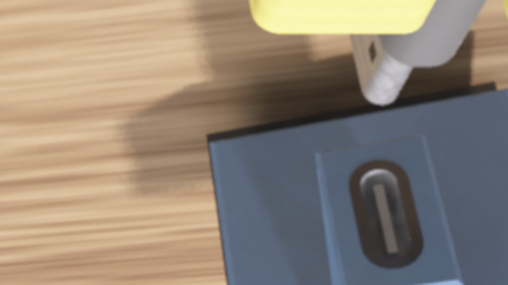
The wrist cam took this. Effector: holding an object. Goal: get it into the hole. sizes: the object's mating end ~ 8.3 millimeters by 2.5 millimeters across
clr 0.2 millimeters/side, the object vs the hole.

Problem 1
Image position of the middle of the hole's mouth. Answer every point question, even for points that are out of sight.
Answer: [385, 213]
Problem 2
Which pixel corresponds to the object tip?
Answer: [370, 61]
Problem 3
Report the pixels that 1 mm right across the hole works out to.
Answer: 12.8
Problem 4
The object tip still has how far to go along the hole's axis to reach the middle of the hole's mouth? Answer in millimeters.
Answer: 16.1 mm
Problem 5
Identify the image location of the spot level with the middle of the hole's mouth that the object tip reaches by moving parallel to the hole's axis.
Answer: [376, 175]
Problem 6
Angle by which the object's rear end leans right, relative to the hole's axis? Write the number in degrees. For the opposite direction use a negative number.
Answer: 19
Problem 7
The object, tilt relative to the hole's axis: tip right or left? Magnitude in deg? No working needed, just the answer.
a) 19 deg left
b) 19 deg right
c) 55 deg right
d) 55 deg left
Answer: a
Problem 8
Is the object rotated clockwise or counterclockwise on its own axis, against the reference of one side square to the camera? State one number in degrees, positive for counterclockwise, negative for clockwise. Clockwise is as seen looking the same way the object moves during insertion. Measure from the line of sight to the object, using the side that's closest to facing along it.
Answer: 31
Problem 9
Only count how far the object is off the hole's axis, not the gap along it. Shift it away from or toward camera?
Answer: Toward
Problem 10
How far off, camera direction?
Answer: 3.8 mm too far from the camera.
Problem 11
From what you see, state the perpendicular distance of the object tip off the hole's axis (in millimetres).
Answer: 3.8 mm
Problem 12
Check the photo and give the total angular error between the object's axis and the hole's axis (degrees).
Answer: 19 deg
